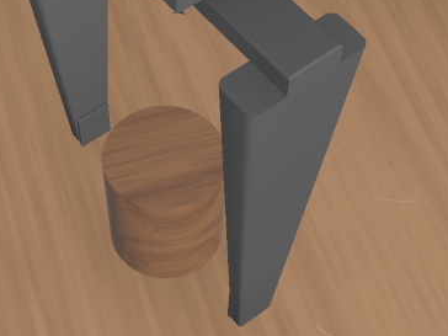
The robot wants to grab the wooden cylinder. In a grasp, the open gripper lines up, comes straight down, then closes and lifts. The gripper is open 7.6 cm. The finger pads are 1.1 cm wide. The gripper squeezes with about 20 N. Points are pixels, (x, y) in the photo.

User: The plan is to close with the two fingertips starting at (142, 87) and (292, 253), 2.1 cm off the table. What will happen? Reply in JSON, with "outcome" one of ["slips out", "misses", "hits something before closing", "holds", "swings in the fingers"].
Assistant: {"outcome": "slips out"}
